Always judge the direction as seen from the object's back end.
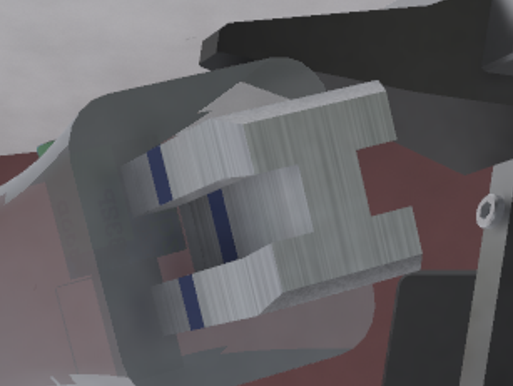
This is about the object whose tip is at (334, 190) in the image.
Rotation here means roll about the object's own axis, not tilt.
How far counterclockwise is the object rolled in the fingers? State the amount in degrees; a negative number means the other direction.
-25
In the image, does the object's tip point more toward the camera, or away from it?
Toward
